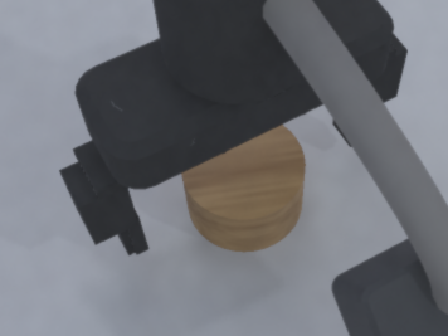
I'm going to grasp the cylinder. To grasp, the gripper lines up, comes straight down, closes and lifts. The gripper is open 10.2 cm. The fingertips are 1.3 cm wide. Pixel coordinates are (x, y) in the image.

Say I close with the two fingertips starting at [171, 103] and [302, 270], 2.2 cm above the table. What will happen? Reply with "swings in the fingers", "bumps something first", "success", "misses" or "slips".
success
